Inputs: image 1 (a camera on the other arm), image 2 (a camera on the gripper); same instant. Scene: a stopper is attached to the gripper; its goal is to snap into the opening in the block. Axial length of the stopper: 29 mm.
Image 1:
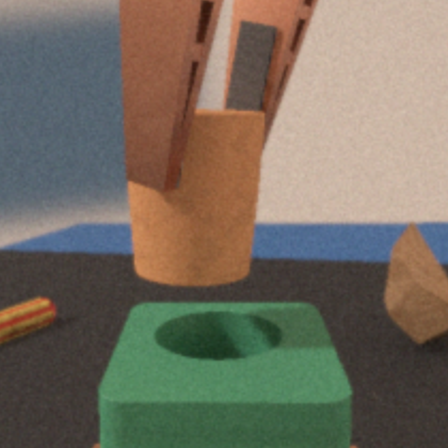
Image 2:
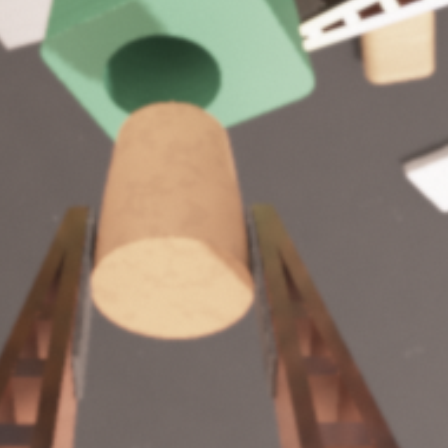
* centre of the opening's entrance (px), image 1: (218, 333)
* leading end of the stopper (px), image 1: (192, 268)
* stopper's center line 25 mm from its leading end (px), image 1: (194, 133)
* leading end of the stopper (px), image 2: (172, 143)
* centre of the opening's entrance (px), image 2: (162, 80)
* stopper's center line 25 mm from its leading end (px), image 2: (171, 266)
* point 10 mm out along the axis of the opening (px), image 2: (162, 118)
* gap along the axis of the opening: 0.012 m
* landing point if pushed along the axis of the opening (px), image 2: (171, 96)
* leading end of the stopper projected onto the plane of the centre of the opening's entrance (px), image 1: (192, 332)
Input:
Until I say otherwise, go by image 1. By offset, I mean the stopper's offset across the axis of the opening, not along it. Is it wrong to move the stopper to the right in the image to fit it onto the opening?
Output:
No
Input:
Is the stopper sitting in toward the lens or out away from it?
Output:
out
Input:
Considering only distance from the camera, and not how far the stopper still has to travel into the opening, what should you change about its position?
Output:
Move it closer to the camera
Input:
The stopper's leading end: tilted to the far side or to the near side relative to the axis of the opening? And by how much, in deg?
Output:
near side, 0.2 degrees
